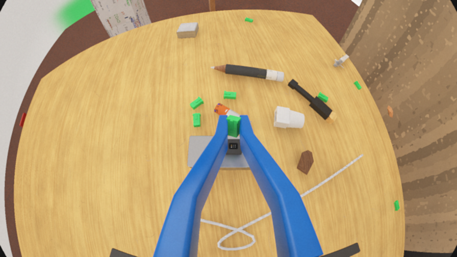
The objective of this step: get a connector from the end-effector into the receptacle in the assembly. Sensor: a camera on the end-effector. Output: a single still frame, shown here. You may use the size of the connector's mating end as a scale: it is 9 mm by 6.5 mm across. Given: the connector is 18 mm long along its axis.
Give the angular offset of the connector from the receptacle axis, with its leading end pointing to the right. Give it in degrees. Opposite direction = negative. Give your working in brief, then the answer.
Leading end at [233, 134]
10 mm back along its center line: [233, 125]
If it were straight, that would be at [233, 130]
The difference has a component of 0.7 px to the left
At about 1.18 px/mm, that's 0.7 / 1.18 = 0.6 mm
Its back end leans asin(0.6 / 10) = 3° that way, so its leading end points to the right
Answer: 3
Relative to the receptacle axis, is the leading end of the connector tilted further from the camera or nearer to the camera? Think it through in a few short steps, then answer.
Leading end at [233, 134]
10 mm back along its center line: [233, 125]
If it were straight, that would be at [233, 130]
The difference has a component of 5.7 px further from the camera
At about 1.08 px/mm, that's 5.7 / 1.08 = 5.3 mm
Its back end leans asin(5.3 / 10) = 32° that way, so its leading end points nearer to the camera
Answer: Nearer
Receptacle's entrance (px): [233, 145]
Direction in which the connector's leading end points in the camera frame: [0.01, 0.82, 0.57]
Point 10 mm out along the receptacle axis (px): [233, 143]
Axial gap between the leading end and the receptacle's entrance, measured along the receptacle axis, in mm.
Unclear at this size: roughly 22 to 40 mm. A closer look would help.
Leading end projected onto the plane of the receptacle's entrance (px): [232, 144]
